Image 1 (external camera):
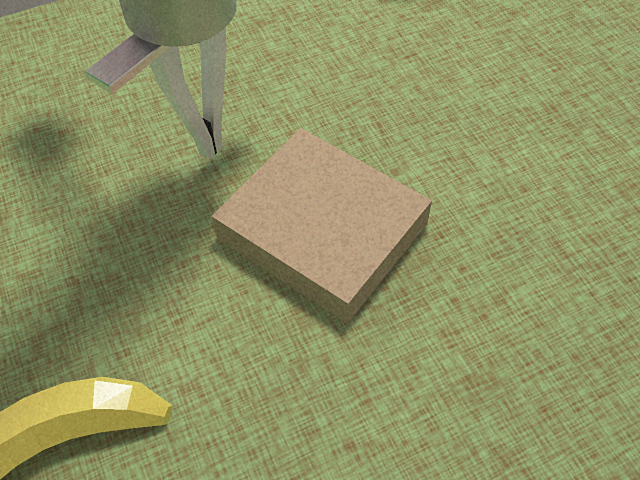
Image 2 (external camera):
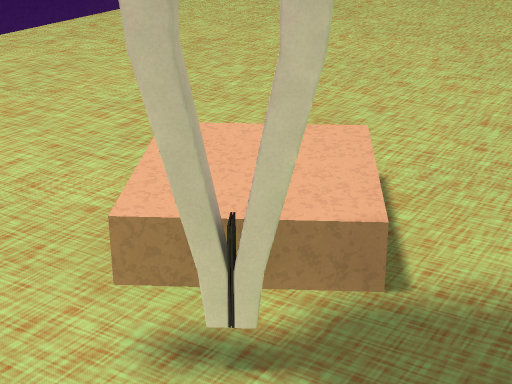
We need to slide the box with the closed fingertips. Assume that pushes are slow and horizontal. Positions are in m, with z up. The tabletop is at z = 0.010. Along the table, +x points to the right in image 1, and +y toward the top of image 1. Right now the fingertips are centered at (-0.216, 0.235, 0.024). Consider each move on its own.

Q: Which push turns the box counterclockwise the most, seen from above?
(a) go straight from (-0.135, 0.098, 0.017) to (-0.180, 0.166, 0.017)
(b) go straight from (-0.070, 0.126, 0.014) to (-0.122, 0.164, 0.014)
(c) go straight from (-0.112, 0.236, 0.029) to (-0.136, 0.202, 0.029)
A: (c)

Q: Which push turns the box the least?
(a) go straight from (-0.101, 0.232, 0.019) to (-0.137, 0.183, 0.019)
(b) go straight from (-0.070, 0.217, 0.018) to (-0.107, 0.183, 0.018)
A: (a)

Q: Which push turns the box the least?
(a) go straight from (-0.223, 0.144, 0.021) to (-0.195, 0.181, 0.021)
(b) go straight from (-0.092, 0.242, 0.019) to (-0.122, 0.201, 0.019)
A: (b)

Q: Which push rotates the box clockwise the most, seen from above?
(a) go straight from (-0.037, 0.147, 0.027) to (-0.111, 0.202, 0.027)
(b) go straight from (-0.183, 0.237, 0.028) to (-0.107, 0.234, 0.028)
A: (b)

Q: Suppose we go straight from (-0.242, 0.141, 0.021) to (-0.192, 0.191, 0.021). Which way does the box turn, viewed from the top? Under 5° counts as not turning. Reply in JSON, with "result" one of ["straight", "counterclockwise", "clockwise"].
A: {"result": "clockwise"}

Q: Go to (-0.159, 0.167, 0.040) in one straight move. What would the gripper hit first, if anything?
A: The box

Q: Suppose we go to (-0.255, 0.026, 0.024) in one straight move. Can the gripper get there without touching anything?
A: No.

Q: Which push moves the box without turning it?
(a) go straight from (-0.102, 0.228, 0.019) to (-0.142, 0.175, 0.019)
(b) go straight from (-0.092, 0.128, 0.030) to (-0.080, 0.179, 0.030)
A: (a)
